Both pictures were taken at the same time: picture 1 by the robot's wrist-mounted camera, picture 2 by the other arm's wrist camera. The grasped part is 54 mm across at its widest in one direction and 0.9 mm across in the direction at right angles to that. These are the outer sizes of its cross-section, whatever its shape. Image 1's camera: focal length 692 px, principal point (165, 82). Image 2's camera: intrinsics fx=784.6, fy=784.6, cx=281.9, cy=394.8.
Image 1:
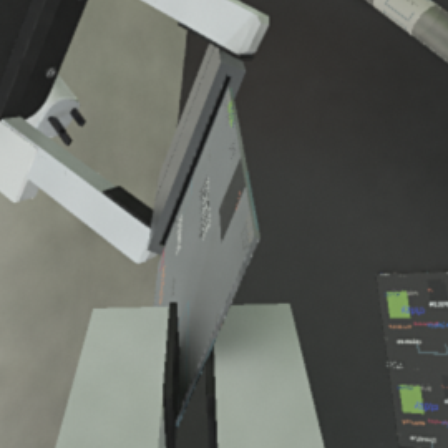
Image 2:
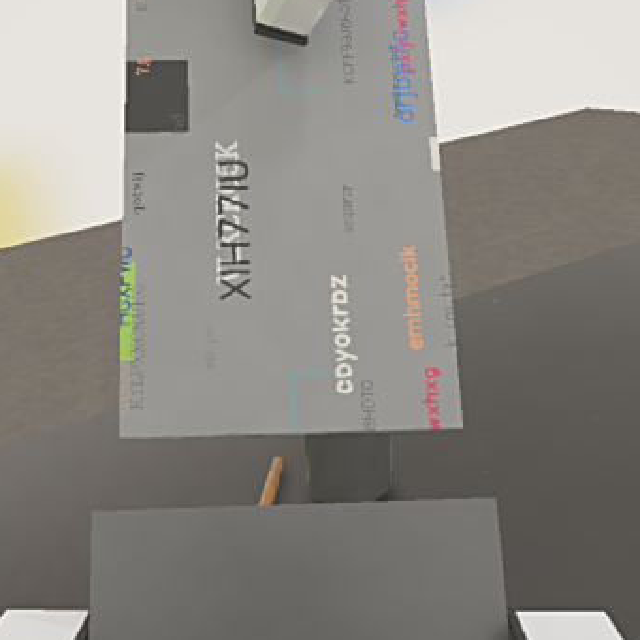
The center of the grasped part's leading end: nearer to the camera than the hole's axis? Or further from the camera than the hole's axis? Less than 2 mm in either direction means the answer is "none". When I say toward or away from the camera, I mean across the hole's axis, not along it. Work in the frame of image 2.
none
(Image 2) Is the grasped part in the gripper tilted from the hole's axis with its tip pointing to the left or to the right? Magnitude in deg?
0°
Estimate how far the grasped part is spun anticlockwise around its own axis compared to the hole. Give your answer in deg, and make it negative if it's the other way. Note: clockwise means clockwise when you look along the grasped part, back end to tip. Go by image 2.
0
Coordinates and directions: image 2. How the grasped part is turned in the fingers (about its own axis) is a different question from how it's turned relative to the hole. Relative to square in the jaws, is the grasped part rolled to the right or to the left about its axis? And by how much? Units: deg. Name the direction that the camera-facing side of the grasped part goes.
23° left
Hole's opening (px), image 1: (194, 164)
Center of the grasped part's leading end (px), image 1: (193, 178)
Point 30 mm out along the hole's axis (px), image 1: (193, 206)
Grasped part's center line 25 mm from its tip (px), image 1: (193, 218)
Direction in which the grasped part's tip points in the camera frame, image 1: [0.05, -0.24, 0.97]
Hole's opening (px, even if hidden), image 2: (294, 506)
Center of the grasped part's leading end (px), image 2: (291, 434)
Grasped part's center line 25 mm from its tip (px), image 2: (286, 285)
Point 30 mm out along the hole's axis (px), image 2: (287, 321)
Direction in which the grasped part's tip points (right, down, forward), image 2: [0.03, 0.97, -0.24]
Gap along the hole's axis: 11.4 mm
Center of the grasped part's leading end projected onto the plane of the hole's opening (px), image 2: (294, 506)
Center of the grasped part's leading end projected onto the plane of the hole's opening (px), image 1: (194, 164)
